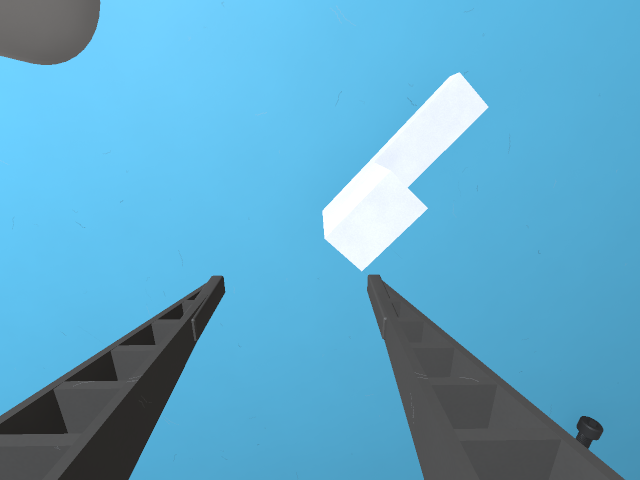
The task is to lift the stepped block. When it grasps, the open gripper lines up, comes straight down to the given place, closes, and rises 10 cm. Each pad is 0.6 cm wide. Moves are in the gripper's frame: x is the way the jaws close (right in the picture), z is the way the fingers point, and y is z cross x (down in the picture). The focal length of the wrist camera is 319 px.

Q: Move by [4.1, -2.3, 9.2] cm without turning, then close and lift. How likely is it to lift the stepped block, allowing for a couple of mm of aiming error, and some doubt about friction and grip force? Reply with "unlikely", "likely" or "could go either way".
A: could go either way

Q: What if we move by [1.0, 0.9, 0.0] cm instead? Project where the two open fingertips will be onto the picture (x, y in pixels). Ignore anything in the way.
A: [248, 301] and [387, 300]

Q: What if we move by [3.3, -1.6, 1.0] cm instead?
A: [294, 244] and [432, 243]

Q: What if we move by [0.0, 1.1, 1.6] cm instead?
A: [234, 289] and [361, 288]

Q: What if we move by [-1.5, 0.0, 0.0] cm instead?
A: [193, 284] and [335, 283]

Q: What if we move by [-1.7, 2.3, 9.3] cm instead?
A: [238, 257] and [325, 256]

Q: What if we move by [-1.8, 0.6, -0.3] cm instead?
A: [185, 298] and [328, 296]

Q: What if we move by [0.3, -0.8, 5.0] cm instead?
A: [251, 234] and [360, 233]

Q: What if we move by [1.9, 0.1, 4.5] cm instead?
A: [276, 251] and [387, 251]
